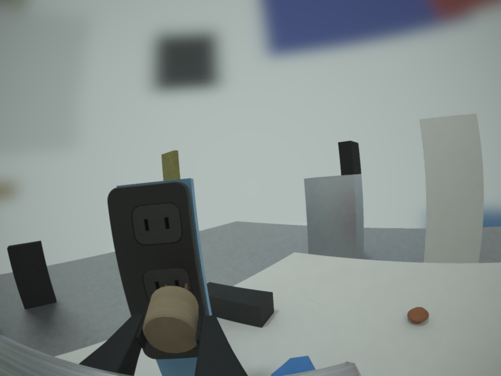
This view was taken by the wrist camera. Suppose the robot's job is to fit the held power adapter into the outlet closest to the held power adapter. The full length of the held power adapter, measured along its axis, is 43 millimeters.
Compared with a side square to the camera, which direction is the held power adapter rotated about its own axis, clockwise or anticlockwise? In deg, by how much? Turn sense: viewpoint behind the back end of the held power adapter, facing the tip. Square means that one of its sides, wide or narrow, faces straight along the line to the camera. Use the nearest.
Anticlockwise, 18°
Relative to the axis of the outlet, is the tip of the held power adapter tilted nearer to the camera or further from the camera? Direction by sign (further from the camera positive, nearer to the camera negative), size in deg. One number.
-9
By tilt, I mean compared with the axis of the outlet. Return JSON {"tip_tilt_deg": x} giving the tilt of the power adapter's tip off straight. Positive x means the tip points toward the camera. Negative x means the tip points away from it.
{"tip_tilt_deg": 9}
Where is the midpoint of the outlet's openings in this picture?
(167, 286)
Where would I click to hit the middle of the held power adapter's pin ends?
(177, 288)
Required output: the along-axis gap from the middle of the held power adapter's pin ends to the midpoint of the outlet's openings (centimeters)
0.2 cm
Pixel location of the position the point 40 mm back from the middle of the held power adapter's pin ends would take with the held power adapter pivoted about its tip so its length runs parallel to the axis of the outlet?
(169, 322)
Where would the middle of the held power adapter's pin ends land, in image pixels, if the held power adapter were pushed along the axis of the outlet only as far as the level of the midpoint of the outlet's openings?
(177, 287)
